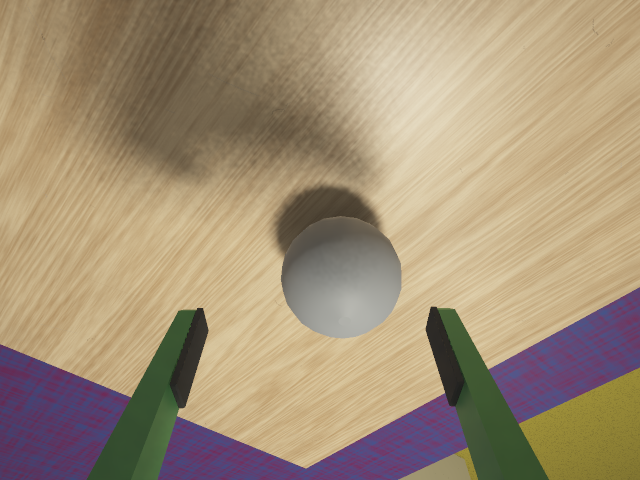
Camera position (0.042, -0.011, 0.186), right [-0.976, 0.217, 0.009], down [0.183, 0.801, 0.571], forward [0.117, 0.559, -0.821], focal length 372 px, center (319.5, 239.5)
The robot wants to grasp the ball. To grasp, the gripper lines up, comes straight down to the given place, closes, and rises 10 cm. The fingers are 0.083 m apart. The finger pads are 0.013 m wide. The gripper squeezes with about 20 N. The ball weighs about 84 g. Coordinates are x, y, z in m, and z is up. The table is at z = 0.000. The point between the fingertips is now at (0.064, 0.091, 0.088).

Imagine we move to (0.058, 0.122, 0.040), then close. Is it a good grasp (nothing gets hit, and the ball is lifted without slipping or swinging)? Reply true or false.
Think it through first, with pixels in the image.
Open fingertips: (263, 289) and (421, 288)
Their height above the table: 0.040 m
Way in: clear.
The fingers overlap it by 0.024 m from their tips.
Width at the pads: 0.061 m
Once gripped, the pads press on it about 10° from head-on.
Weight: about 84 g
Center of mass: (341, 276), 0.002 m horizontally from the middle of where it's gripped
The pads can hold that.
Answer: true

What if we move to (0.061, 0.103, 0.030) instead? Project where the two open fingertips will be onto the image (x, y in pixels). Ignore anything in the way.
(249, 250) and (409, 249)

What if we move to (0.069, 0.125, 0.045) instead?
(243, 303) and (401, 303)
